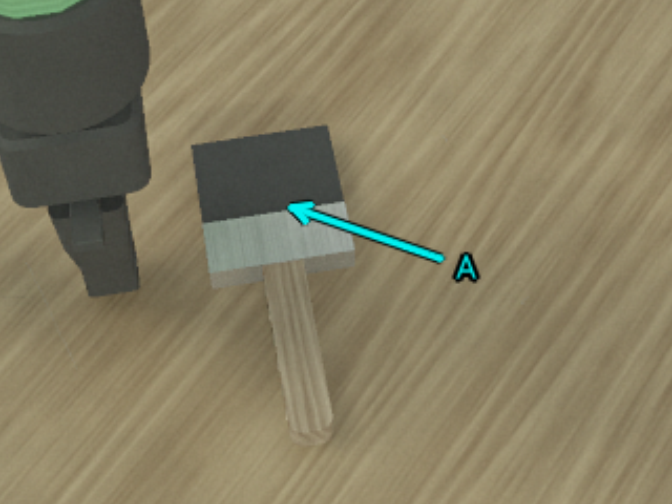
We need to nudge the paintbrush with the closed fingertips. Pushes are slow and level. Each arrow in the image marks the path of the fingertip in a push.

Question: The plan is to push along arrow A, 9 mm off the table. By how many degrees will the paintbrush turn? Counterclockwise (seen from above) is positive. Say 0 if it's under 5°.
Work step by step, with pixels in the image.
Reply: The push goes from [440, 258] to [292, 207].
In the image, it goes mostly left.
The center of mass is at [279, 248].
The push's line passes above the center of mass.
Pushing left, above the center of mass, turns it counterclockwise.
Answer: 15
